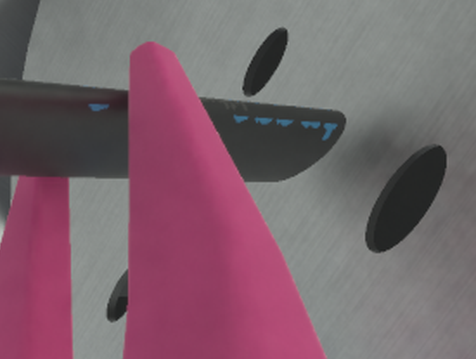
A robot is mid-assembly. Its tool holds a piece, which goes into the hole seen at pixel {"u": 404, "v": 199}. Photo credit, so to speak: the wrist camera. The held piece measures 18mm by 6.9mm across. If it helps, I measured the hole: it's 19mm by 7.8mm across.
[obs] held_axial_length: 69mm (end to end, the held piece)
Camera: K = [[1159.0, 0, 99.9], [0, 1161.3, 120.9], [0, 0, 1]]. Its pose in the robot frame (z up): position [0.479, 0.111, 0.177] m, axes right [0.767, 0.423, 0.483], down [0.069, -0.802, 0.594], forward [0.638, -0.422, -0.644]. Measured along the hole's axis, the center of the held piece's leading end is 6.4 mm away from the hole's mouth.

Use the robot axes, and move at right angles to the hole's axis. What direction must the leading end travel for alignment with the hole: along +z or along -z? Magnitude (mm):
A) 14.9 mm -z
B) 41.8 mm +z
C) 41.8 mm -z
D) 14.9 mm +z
D
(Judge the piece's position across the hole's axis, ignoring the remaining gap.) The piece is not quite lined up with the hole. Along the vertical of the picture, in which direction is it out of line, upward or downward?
Upward
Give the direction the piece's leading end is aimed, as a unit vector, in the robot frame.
[1.00, -0.01, -0.05]
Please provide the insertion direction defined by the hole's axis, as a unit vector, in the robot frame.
[1.00, -0.03, 0.00]
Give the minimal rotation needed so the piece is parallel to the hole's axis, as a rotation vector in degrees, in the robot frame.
[0, -3, -1]
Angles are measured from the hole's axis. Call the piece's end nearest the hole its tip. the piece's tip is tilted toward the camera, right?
no
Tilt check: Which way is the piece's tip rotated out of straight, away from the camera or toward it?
The tip is rotated 2° away from the camera.
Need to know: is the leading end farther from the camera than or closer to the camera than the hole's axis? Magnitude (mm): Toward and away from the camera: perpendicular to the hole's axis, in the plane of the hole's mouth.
farther, 13.9 mm
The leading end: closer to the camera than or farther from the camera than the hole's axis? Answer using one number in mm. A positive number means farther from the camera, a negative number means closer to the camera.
13.9
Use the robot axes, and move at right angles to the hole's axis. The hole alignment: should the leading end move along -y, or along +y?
+y
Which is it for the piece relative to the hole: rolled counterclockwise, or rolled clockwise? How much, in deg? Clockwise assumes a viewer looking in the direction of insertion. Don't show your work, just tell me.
clockwise, 23°
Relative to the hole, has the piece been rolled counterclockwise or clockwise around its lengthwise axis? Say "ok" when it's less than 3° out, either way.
clockwise
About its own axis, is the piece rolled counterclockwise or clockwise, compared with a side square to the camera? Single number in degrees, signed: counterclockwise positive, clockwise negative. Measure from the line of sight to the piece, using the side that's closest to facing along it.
32
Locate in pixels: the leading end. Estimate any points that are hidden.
(304, 147)
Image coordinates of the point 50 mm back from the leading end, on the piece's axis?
(43, 132)
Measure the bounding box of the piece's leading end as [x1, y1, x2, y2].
[266, 115, 344, 177]
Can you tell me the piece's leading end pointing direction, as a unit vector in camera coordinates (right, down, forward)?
[0.74, 0.05, 0.67]
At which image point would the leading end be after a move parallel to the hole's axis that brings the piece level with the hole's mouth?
(331, 150)
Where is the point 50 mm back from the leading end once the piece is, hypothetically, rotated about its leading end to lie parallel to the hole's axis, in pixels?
(37, 115)
